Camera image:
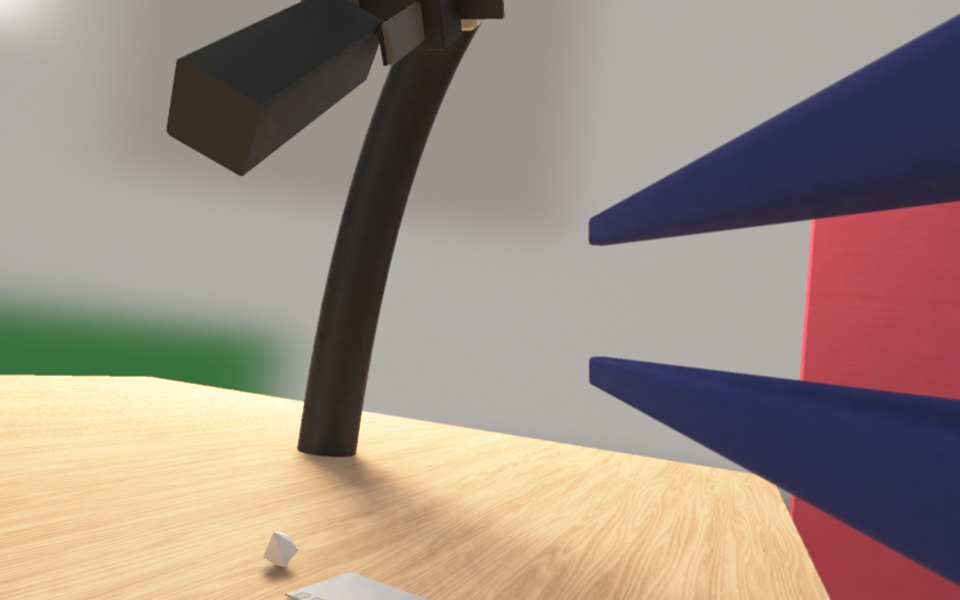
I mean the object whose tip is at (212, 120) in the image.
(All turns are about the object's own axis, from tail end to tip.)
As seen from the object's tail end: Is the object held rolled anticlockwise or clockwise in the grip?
anticlockwise
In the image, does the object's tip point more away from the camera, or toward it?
toward
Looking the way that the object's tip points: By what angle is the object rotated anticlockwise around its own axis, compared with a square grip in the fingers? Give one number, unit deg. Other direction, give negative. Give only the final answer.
31
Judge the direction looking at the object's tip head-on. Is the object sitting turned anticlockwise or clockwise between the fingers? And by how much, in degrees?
clockwise, 31°
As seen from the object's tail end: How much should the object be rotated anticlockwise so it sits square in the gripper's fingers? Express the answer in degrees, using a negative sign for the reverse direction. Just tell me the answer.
-31
